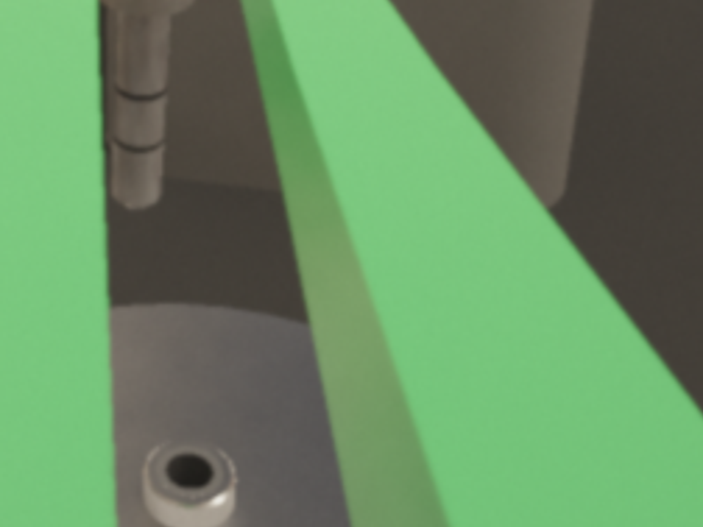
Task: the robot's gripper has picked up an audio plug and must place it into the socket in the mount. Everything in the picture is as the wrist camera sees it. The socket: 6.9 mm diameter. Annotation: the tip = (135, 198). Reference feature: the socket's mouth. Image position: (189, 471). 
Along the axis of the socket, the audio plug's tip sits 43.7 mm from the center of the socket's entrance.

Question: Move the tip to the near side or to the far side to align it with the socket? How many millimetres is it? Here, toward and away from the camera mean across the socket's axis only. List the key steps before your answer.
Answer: Tip at (135, 198), socket at (189, 471)
Gap along the axis ≈ 43.7 mm
Pushed straight in, it lands at (130, 458)
Its miss has a component of 8.9 px to the far side
Scale that way ≈ 5.3 px/mm
Offset = 8.9 / 5.3 = 1.7 mm
So: near side, 1.7 mm
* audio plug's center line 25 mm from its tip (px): (143, 29)
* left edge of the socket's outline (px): (165, 469)
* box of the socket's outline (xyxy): [165, 453, 214, 490]
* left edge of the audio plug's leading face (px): (118, 197)
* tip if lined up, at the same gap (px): (200, 208)
